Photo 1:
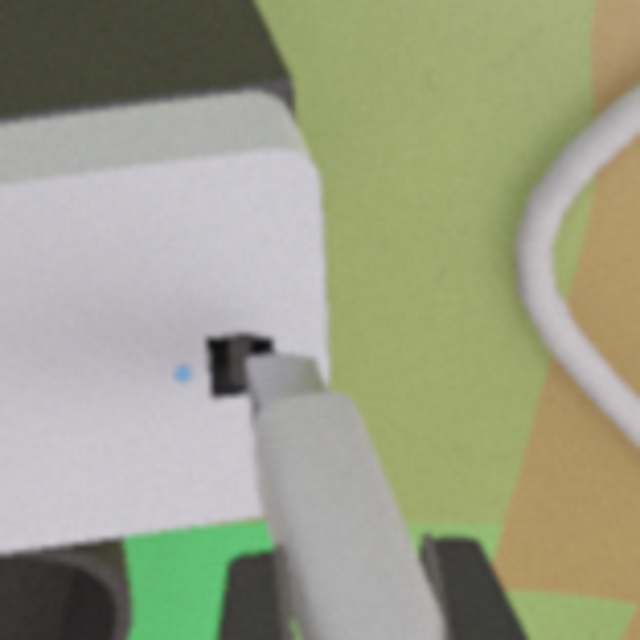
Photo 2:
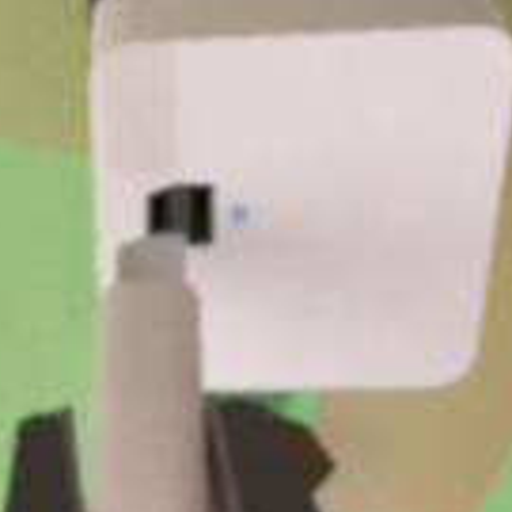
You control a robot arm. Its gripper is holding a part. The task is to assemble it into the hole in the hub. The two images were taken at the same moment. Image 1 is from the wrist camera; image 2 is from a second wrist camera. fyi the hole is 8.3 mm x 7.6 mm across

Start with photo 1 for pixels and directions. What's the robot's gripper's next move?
Move the part 3.5 mm left and 1.1 mm away from the camera. Then slide it straight in.
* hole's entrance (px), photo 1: [242, 364]
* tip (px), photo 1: [282, 384]
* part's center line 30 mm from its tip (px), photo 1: [346, 567]
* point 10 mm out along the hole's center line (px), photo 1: [256, 416]
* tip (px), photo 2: [151, 265]
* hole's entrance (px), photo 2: [179, 215]
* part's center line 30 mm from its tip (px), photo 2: [147, 449]
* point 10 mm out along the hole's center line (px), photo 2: [182, 266]
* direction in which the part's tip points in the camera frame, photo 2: [0.12, -0.62, 0.78]
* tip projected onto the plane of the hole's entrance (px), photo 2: [150, 229]
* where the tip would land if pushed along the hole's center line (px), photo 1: [271, 348]

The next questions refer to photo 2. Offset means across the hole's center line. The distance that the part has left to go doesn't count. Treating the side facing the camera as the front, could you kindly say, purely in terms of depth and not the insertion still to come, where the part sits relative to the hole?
Behind it

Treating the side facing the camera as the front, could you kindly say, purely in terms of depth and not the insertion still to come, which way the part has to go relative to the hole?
Toward the front
